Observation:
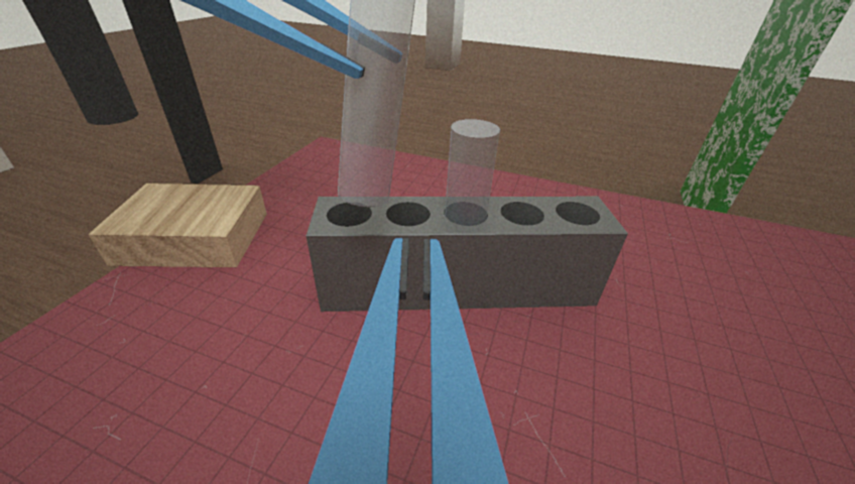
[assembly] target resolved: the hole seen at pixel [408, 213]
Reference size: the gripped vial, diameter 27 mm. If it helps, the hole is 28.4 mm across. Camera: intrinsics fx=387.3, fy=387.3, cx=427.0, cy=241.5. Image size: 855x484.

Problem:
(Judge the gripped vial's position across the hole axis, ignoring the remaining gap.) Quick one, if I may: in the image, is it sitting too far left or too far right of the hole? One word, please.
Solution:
left
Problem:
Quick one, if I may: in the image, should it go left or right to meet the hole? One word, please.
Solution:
right
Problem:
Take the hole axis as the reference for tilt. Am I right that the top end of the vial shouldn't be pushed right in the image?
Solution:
Yes
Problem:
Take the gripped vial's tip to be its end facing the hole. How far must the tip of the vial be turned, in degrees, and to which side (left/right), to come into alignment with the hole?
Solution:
8.6 degrees, right
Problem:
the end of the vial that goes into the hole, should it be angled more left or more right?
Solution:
right
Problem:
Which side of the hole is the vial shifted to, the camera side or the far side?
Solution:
The camera side, 27.6 mm.
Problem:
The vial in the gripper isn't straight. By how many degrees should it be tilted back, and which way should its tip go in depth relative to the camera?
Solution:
8.3°, tip away from the camera
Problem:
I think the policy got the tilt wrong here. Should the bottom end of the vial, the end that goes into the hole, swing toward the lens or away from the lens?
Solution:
away
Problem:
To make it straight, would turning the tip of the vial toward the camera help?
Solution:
No
